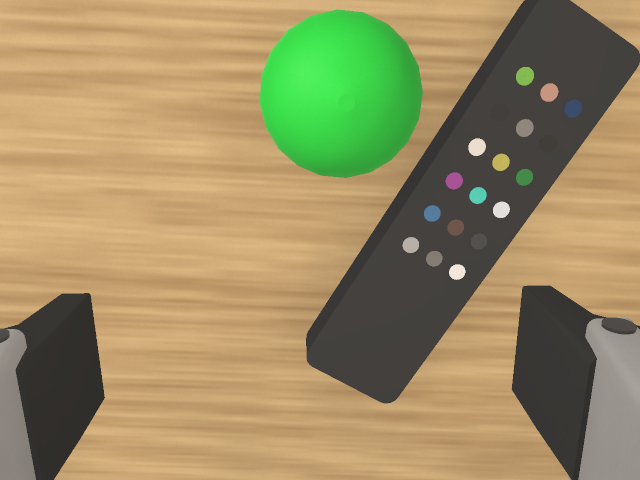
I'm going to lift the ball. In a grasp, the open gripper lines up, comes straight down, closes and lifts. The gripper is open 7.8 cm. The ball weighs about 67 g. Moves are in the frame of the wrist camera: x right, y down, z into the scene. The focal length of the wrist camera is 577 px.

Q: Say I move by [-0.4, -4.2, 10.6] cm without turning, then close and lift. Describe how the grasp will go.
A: A finger catches its edge, and pushes it aside.

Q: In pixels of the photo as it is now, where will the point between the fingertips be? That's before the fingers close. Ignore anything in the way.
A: [302, 179]

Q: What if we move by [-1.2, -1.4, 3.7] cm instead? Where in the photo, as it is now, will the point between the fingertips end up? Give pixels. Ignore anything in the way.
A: [264, 263]

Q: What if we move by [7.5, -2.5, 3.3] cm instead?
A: [619, 218]
